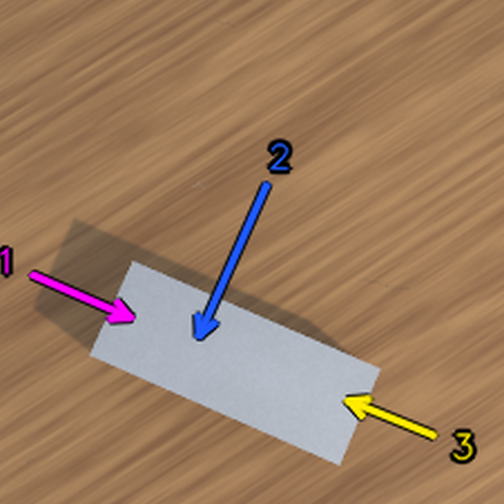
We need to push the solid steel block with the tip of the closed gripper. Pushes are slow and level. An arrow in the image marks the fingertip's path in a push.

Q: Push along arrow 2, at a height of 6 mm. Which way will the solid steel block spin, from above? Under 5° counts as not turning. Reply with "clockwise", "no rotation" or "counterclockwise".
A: counterclockwise
